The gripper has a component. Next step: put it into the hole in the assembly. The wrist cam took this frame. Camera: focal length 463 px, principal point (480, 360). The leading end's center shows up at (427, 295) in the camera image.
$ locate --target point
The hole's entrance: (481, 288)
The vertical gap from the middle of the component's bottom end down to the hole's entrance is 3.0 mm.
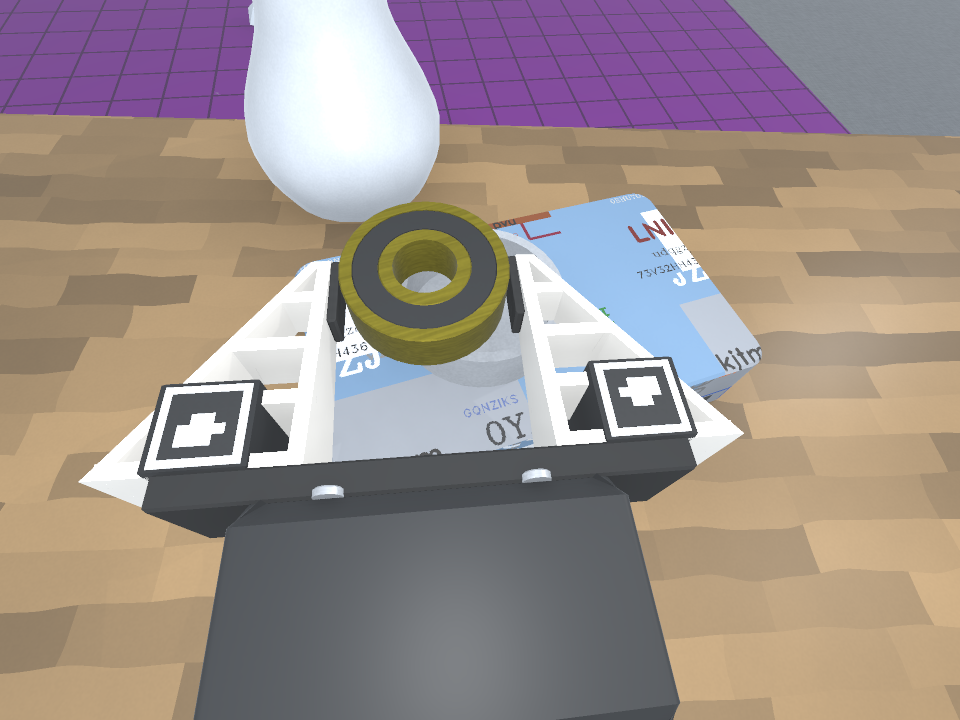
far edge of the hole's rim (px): (480, 234)
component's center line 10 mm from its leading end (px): (425, 272)
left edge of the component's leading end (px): (349, 294)
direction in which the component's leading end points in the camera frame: [-0.05, 0.43, 0.90]
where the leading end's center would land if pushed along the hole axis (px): (428, 302)
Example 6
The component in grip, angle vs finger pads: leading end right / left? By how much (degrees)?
right, 1 degree
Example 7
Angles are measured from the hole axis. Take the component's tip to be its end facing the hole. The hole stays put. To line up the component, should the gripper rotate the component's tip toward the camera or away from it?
Rotate the tip 5° toward the camera.
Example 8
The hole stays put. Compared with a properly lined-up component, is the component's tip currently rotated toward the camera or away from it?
The tip is rotated 5° away from the camera.
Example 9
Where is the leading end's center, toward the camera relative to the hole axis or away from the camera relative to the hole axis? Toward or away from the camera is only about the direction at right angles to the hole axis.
toward
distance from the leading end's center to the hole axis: 14.9 mm
